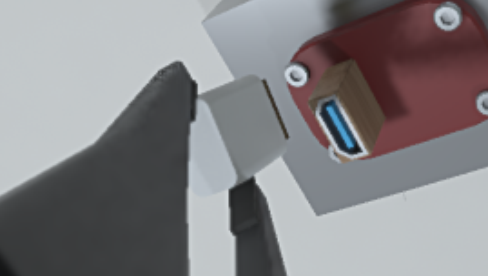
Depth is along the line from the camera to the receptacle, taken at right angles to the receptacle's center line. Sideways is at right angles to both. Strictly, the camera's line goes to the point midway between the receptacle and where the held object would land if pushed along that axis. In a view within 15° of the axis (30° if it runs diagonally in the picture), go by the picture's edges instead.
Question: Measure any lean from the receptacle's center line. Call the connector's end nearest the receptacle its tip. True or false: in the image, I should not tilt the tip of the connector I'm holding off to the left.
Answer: False

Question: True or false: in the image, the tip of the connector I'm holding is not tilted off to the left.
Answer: True

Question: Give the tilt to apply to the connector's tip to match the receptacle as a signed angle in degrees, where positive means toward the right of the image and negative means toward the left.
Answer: -10°

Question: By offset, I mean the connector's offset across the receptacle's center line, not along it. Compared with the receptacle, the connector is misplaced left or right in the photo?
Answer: Left

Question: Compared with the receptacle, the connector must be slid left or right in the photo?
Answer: Right

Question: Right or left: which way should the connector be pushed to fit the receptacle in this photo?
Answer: It should be pushed to the right.

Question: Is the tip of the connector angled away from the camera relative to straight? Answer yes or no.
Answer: yes

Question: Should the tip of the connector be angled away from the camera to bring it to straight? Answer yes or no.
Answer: no

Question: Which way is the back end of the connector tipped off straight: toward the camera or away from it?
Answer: The back end is tipped toward the camera.
